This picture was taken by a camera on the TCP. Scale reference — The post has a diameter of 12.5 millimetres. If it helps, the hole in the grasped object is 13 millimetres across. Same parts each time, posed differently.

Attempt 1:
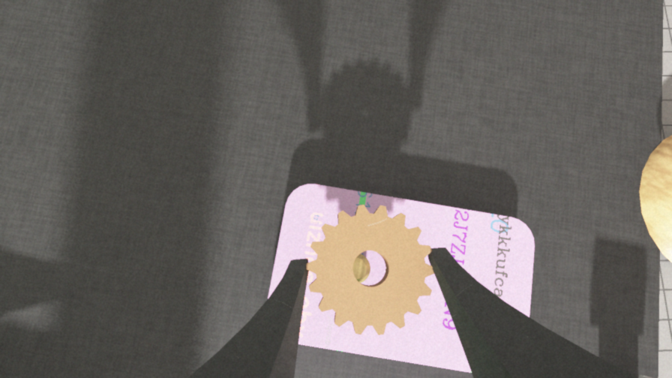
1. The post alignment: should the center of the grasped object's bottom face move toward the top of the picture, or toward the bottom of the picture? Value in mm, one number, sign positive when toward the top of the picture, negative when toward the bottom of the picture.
0
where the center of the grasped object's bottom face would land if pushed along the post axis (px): (365,267)

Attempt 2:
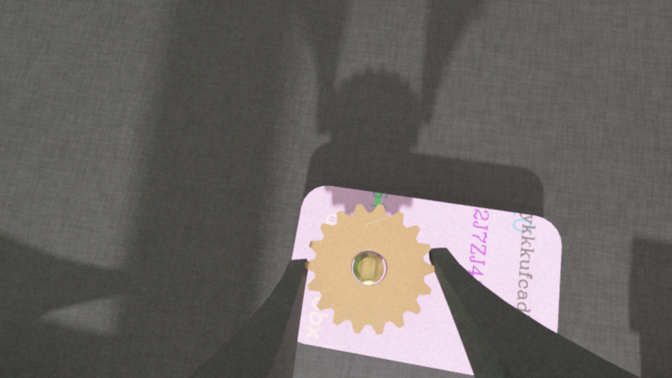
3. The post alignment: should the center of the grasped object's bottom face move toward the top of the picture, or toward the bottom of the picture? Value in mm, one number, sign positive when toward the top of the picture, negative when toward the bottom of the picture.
0
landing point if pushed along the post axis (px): (368,268)

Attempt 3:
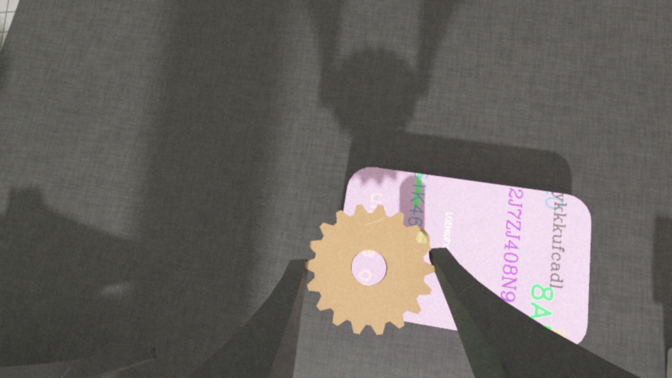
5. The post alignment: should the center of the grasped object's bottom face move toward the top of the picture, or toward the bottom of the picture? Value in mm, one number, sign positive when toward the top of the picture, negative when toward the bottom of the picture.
12
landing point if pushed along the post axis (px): (368,268)

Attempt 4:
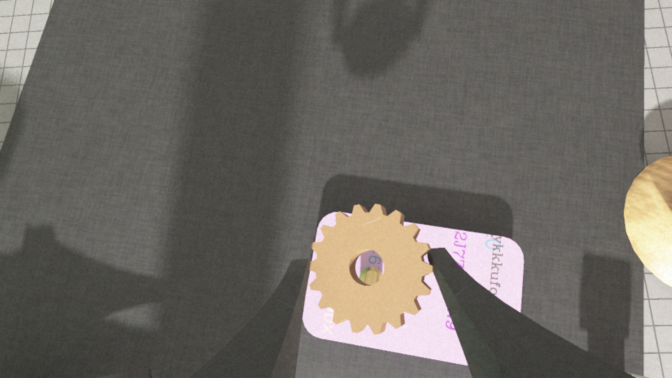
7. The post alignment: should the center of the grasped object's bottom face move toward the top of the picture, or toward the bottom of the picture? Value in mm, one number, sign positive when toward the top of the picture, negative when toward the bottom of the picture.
-4
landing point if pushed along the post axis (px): (369,271)

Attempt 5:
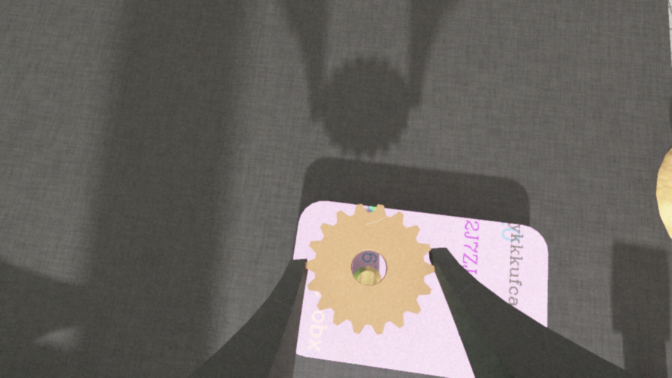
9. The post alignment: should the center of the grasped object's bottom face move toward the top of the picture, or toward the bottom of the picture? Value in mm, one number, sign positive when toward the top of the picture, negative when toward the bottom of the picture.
-5
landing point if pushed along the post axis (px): (366,269)

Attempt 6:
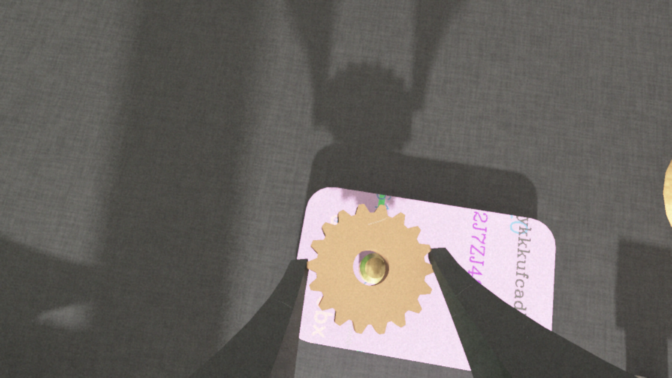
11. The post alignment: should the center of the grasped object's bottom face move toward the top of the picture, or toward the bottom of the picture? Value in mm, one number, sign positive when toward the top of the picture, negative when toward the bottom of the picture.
0
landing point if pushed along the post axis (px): (366,268)

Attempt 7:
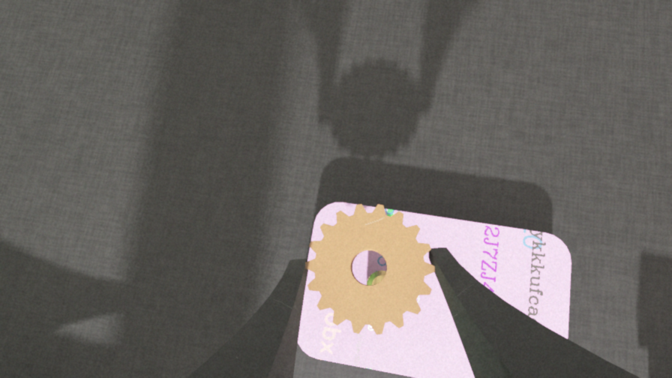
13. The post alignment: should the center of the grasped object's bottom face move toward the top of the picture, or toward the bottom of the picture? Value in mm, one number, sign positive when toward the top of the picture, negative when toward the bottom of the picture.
-7
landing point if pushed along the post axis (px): (369,268)

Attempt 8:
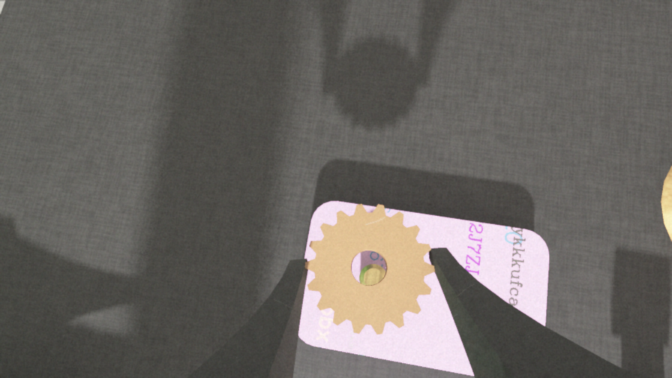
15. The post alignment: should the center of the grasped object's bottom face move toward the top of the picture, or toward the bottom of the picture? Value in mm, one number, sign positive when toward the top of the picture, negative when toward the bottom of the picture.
-4
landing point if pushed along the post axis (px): (368,269)
